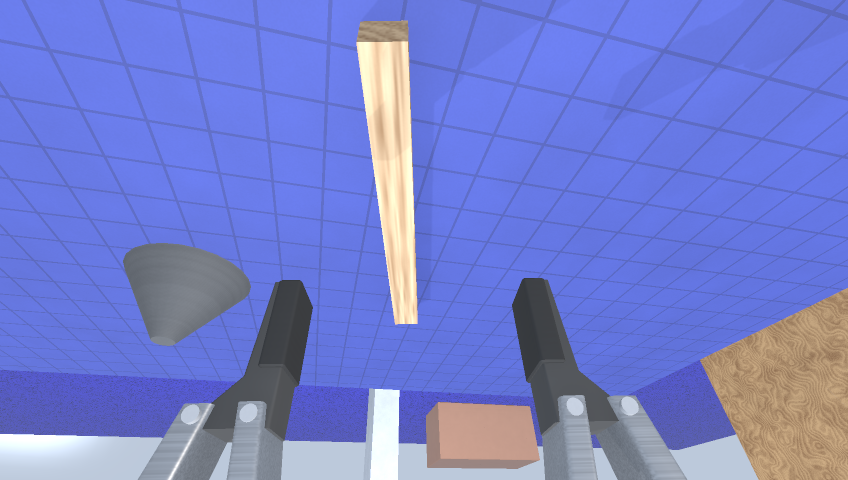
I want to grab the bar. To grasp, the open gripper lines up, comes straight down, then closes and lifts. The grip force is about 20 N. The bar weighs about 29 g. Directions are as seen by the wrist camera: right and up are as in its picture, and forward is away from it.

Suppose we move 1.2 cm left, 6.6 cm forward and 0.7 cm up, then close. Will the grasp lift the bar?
No

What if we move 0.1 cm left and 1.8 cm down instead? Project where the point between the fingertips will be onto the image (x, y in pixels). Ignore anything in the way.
[411, 344]

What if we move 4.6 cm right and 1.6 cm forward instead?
[528, 287]
